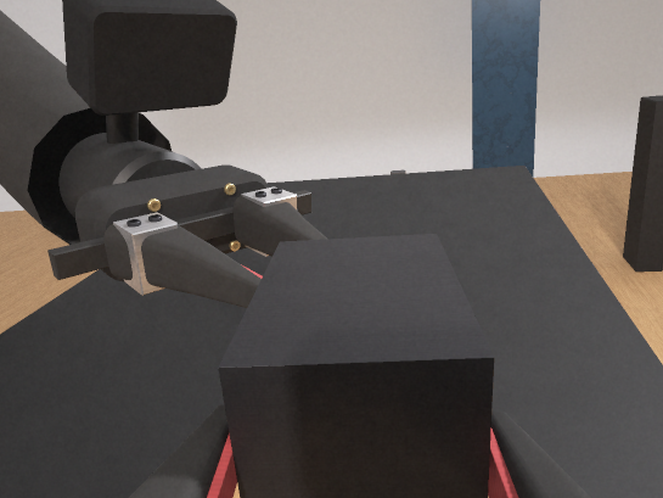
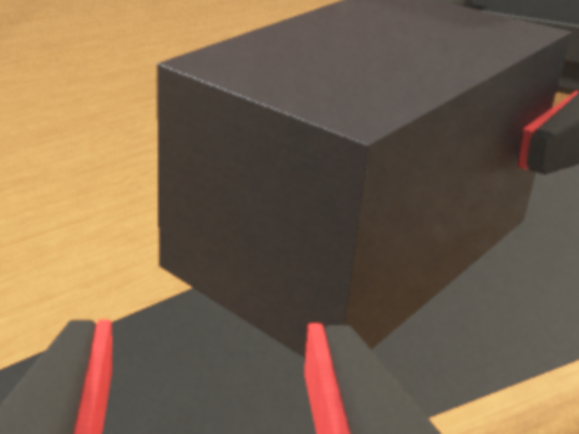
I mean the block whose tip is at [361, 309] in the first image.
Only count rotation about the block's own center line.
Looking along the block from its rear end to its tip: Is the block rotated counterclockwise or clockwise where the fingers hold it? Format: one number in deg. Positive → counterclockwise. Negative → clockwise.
4
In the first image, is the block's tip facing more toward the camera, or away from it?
Away
